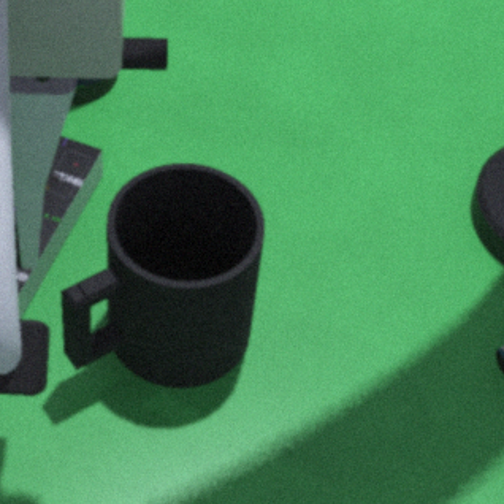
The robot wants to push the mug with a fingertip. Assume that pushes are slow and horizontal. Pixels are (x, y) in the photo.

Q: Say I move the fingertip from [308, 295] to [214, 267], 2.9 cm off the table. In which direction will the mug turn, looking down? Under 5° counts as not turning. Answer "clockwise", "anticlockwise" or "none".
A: anticlockwise
